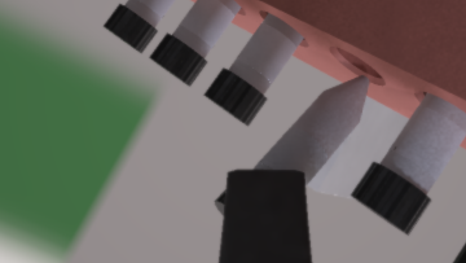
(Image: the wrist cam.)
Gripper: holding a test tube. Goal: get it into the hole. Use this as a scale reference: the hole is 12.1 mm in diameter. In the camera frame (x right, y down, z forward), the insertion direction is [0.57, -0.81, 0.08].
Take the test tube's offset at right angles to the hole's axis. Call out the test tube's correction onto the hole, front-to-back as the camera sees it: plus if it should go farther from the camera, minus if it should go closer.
-4 mm
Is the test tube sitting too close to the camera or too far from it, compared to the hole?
Too far
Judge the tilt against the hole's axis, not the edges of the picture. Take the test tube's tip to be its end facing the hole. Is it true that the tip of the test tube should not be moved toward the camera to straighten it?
No
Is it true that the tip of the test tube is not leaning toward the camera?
Yes
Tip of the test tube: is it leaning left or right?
Right.
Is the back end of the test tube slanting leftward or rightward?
It slants leftward.
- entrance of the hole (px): [356, 66]
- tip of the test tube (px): [364, 79]
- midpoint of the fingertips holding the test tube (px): [265, 189]
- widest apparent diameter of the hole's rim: 56 px
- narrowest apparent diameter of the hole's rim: 13 px
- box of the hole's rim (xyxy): [333, 49, 380, 82]
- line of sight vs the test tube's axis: 60 deg
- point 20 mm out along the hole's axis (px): [304, 141]
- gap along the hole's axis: 1 mm
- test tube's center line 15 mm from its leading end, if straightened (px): [327, 134]
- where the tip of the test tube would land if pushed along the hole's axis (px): [366, 77]
